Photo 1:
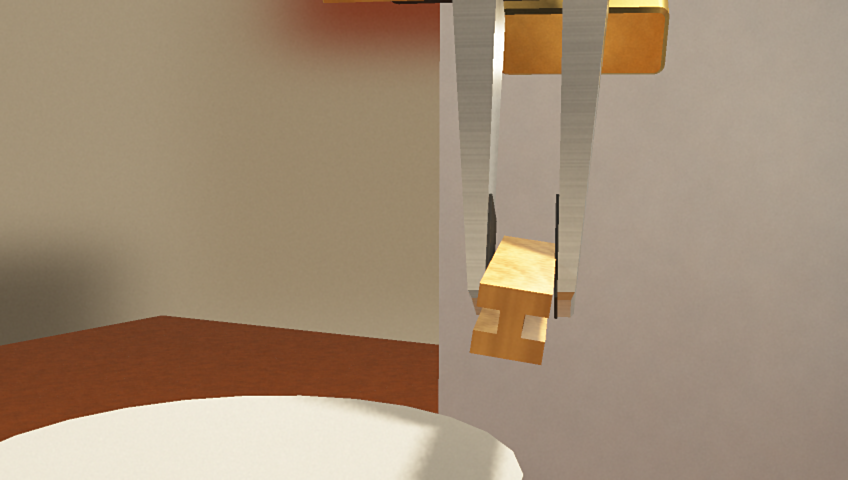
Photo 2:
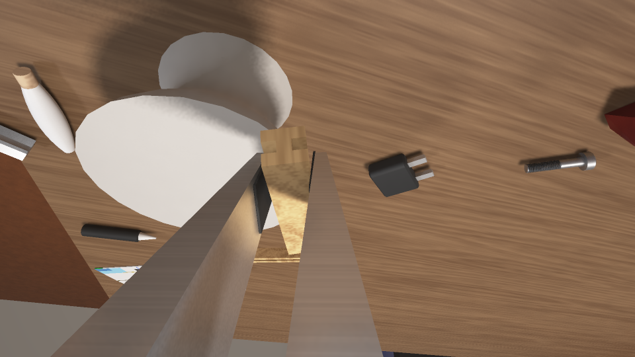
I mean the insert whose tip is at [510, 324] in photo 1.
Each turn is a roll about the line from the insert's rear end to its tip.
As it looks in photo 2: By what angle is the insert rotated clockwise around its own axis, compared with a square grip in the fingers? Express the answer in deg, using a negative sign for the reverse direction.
-8
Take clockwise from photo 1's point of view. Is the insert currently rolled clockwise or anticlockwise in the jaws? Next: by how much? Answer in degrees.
Clockwise, 8 degrees
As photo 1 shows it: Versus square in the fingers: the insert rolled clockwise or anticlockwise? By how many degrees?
Clockwise, 8 degrees
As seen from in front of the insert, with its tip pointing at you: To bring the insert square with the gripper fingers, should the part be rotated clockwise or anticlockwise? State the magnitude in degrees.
Anticlockwise, 8 degrees
